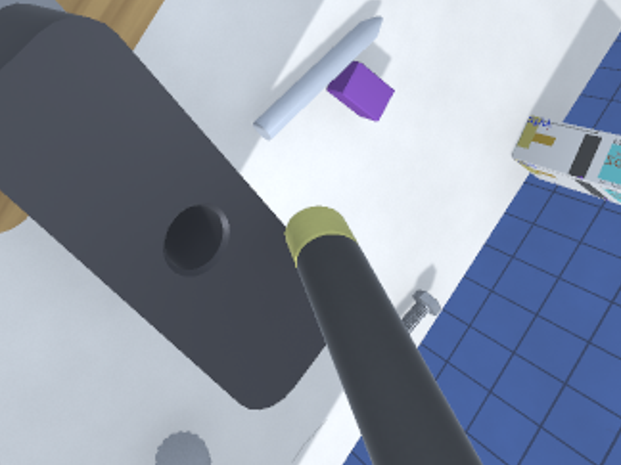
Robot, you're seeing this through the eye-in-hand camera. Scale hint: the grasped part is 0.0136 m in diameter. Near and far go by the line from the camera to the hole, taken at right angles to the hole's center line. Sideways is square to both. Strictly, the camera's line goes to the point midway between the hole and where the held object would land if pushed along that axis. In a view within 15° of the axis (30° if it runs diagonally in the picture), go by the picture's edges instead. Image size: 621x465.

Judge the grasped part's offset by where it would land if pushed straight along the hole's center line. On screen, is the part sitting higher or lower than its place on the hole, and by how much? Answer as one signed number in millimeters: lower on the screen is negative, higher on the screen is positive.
+16.5 mm
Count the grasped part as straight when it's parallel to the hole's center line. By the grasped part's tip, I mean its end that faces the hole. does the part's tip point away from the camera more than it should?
yes
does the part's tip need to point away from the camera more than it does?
no
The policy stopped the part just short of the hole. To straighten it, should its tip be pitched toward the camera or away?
Its tip should be pitched toward the camera.
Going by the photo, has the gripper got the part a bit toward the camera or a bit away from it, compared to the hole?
A bit away from the camera, 21.9 mm.
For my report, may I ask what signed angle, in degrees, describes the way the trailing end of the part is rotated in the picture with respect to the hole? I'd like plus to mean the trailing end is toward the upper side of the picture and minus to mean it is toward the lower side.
-25°
